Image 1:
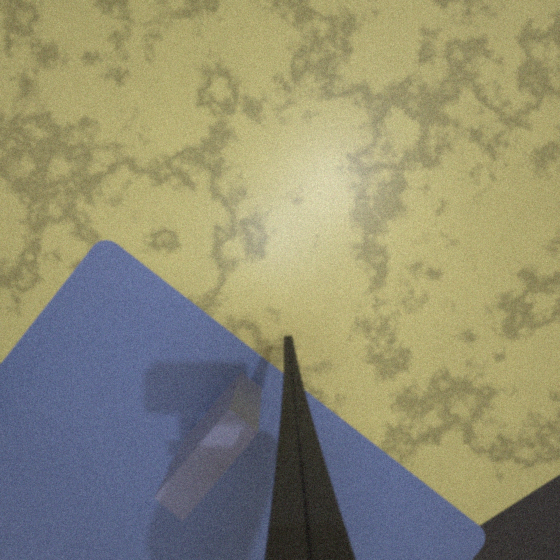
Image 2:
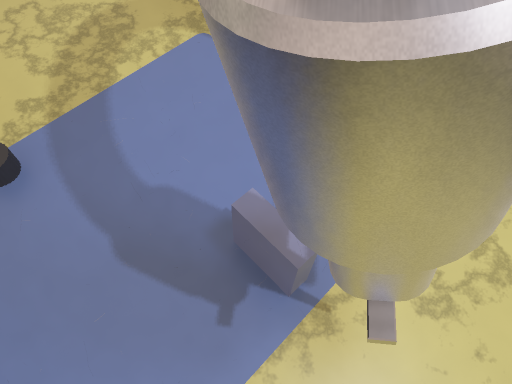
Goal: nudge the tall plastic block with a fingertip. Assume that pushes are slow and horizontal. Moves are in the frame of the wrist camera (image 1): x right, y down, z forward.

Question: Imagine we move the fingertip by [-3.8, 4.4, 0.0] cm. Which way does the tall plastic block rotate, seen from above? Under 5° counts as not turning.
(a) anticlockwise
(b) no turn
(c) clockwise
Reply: a
